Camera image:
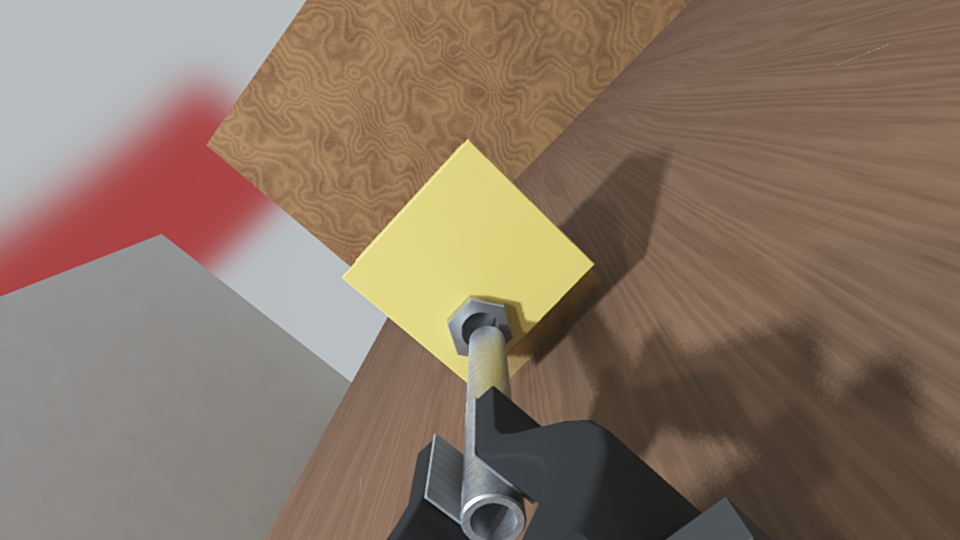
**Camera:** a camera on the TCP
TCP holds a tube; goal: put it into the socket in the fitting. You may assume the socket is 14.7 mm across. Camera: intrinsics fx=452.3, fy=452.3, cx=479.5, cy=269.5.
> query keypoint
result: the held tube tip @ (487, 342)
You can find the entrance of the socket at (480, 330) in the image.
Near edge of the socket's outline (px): (475, 313)
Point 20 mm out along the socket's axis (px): (486, 350)
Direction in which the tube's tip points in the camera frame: [0.00, -0.29, 0.96]
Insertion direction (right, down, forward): [-0.09, -0.20, 0.98]
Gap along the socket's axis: 2.1 mm
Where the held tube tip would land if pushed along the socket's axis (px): (486, 340)
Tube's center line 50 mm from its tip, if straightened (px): (507, 408)

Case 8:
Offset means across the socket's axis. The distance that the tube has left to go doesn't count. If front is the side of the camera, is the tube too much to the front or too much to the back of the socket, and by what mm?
Too much to the back, 4.4 mm.

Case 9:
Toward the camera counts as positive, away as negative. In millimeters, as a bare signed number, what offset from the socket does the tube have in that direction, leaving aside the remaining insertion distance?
-4.4

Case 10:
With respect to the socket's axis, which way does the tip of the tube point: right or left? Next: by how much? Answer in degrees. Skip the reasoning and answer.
Right, 6.7°

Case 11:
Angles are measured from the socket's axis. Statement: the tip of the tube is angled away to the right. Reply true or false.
true

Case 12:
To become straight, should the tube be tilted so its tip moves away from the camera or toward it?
It should be tilted so its tip moves away from the camera.

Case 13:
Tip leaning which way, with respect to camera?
Toward the camera.

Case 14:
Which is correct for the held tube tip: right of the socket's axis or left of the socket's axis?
Right
